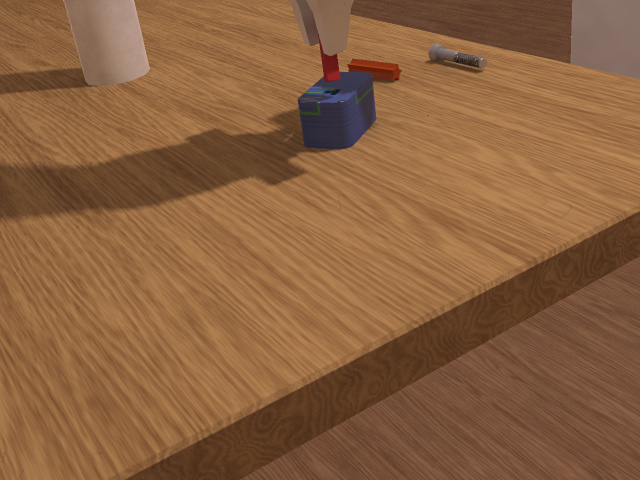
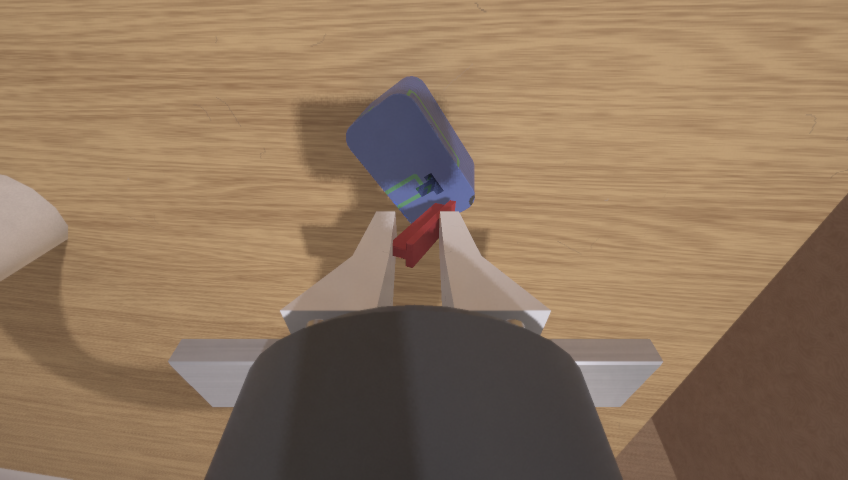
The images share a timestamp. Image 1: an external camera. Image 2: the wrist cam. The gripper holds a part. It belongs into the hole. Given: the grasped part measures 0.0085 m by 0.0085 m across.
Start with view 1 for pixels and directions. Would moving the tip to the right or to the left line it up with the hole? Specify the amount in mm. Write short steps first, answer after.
Tip at (330, 81), hole at (331, 92)
Gap along the axis ≈ 9.5 mm
Pushed straight in, it lands at (332, 96)
Its miss has a component of 1.0 px to the right
Scale that way ≈ 1.66 px/mm
Offset = 1.0 / 1.66 = 0.6 mm
Answer: 0.6 mm left
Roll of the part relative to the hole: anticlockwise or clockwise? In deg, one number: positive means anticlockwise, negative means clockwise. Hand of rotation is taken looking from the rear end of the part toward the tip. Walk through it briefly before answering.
Across its tip, its midline runs from (324, 82) to (336, 80)
Matched to the hole, that would run from (327, 81) to (333, 81)
So it's rolled about 35° clockwise
Answer: -35
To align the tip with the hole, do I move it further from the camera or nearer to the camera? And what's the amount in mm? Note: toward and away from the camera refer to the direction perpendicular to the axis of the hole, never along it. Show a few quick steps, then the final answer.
View 1: tip at (330, 81), hole at (331, 92)
View 2: tip at (445, 208), hole at (427, 187)
Let g be the gap along the axis, d the offset away from view 1's camera, and s the offset to the right in view 1
s ≈ 0.6 mm
In view 1 it looks 6.2 mm out along the axis: 0.95 g + 0.32 d = 6.2
In view 2 it looks 8.5 mm across the axis (right is positive): -0.94 d + 0.34 s = 8.5
Solving: g = 9.5 mm, d = -8.8 mm
Answer: 8.8 mm further
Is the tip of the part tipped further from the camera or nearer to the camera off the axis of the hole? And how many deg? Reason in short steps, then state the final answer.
Tip at (330, 81)
10 mm back along its center line: (328, 64)
If it were straight, that would be at (328, 64)
The difference has a component of 1.7 px further from the camera
At about 0.5 px/mm, that's 1.7 / 0.5 = 3.4 mm
Its rear end leans asin(3.4 / 10) = 20° that way, so its tip points nearer to the camera
Answer: 20 degrees nearer
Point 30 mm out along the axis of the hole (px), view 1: (325, 43)
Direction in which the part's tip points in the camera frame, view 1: [0.14, 0.98, 0.17]
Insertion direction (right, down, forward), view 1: [0.13, 0.87, 0.48]
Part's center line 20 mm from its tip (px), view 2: (425, 228)
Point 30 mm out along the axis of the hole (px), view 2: (418, 228)
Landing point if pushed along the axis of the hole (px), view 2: (446, 197)
